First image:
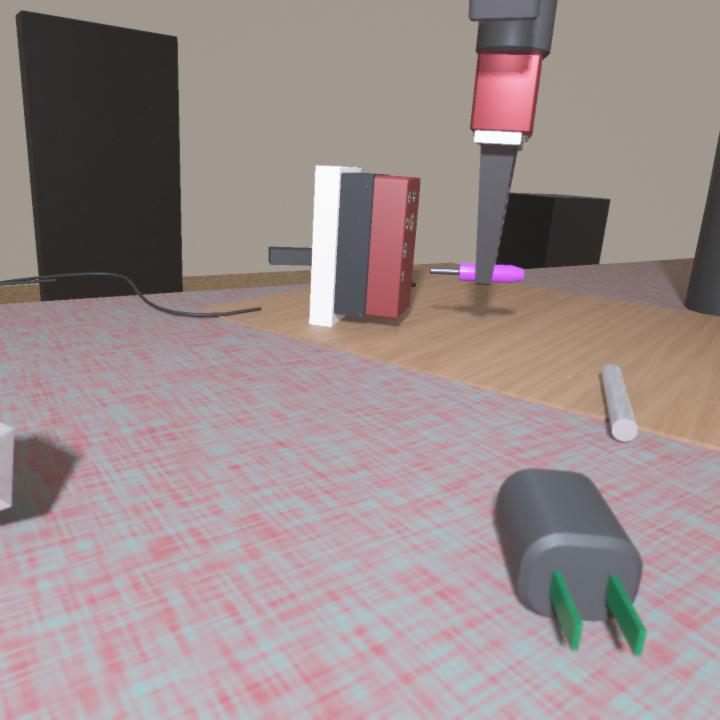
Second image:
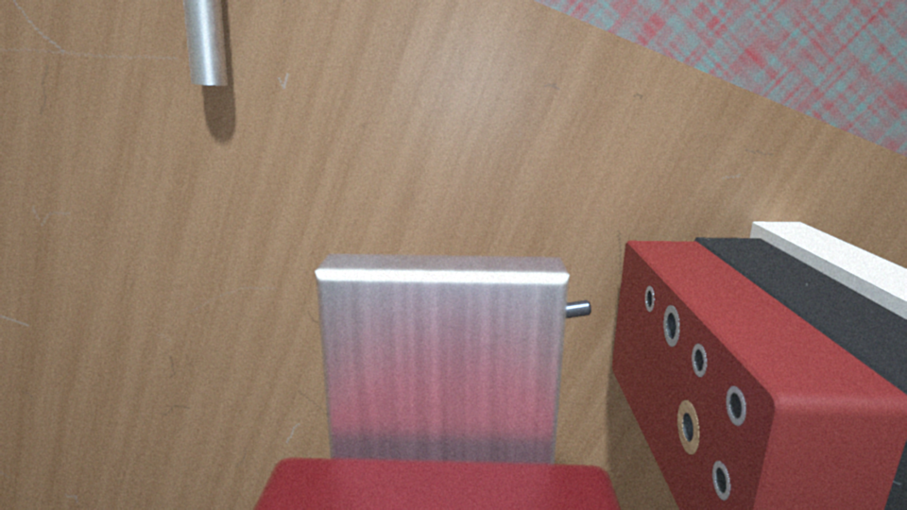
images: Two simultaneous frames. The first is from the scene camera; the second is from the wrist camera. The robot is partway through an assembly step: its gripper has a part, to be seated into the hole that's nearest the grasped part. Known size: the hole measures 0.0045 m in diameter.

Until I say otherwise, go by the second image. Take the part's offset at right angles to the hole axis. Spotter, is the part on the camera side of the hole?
Yes

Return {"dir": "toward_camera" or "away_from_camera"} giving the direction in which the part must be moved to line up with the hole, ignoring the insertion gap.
{"dir": "away_from_camera"}

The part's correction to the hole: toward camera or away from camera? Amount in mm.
Away from camera, 5 mm.

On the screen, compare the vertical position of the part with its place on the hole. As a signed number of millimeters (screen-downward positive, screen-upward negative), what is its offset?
+2 mm

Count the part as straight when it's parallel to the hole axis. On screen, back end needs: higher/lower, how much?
Higher, 9°
